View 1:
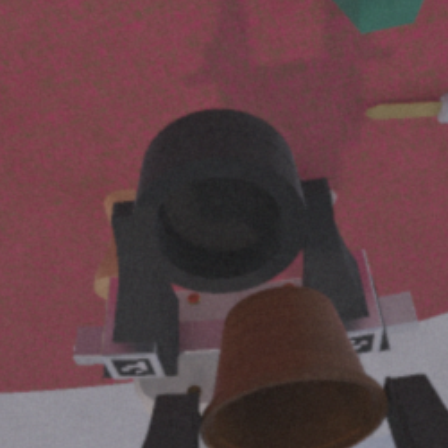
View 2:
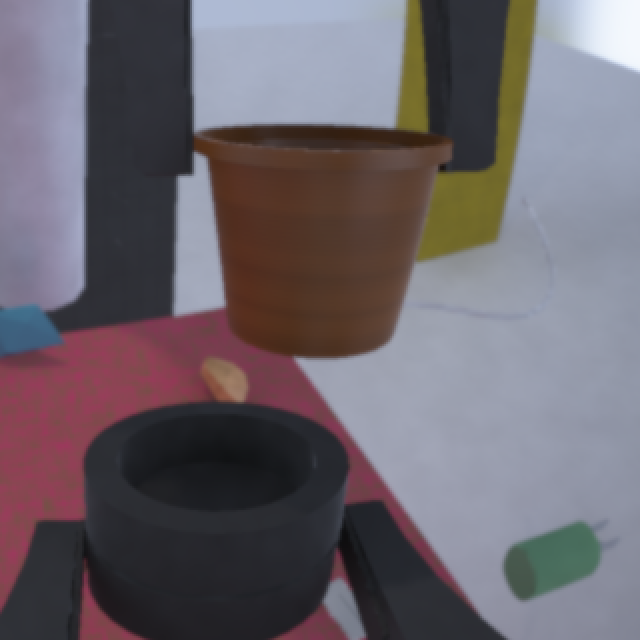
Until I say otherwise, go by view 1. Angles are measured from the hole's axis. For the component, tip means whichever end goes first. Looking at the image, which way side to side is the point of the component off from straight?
Left
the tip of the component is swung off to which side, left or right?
left
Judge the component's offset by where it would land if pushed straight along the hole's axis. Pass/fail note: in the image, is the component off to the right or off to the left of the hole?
Off to the right
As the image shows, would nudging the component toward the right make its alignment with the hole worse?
Yes
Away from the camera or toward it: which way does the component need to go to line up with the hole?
toward
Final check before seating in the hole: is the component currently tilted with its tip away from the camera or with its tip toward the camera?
It is tilted with its tip 3° toward the camera.
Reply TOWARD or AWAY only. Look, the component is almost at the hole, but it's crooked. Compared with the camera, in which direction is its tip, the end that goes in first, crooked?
TOWARD
